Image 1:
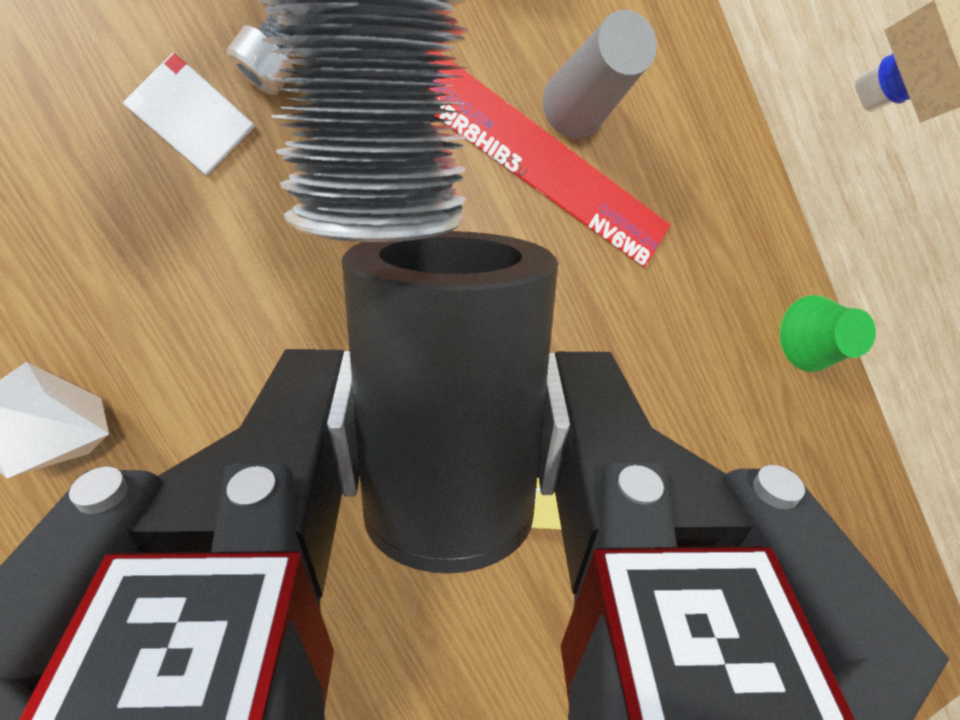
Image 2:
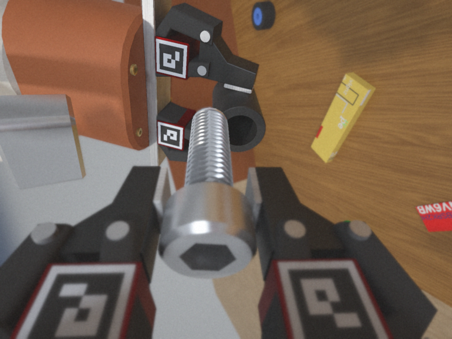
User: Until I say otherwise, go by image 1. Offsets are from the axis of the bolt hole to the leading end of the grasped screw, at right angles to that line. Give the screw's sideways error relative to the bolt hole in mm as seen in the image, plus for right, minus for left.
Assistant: -7.4 mm

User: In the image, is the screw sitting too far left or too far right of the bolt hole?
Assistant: Left

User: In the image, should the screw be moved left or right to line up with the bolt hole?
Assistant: Right

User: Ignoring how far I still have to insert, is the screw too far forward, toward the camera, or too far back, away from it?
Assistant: It's too far forward.
